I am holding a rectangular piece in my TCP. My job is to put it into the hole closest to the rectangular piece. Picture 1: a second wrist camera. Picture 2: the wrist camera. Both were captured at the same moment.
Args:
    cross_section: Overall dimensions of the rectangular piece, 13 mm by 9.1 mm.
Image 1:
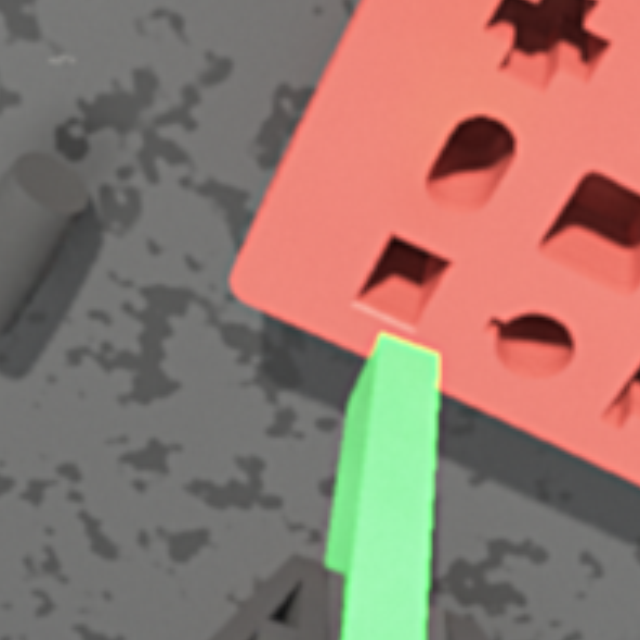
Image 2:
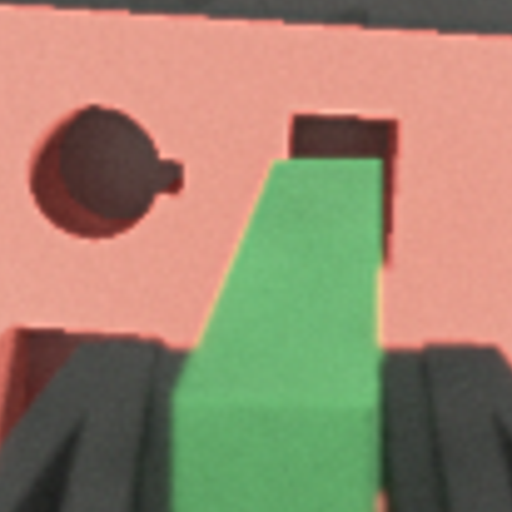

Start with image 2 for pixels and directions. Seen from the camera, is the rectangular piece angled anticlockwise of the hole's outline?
Yes
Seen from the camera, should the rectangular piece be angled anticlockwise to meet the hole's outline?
No
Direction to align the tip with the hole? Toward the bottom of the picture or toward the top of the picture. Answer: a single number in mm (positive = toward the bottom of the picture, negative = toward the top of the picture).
-1.9
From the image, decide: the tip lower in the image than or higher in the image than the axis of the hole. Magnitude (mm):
lower, 1.9 mm
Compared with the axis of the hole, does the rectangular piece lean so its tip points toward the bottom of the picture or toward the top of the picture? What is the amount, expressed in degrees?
up, 5°
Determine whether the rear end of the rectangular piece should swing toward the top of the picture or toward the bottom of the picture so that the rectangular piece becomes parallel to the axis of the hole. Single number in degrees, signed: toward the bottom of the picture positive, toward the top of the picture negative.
-5
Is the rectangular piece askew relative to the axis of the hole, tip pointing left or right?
right
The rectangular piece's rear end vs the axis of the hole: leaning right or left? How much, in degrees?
left, 2°
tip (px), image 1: [393, 378]
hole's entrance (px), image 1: [402, 283]
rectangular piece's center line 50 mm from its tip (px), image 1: [371, 596]
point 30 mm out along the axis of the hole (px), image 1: [378, 388]
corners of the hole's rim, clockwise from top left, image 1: [391, 235], [452, 263], [413, 330], [354, 302]
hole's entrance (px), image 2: [339, 188]
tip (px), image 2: [327, 233]
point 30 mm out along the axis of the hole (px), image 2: [345, 212]
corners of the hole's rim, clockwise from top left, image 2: [290, 111], [399, 118], [389, 266], [280, 258]
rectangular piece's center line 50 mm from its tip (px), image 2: [300, 388]
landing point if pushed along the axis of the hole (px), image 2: [324, 207]
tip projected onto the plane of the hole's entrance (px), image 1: [415, 278]
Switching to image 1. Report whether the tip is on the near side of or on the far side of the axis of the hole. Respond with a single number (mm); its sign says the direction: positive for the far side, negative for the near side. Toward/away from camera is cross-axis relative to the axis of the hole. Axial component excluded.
-1.6
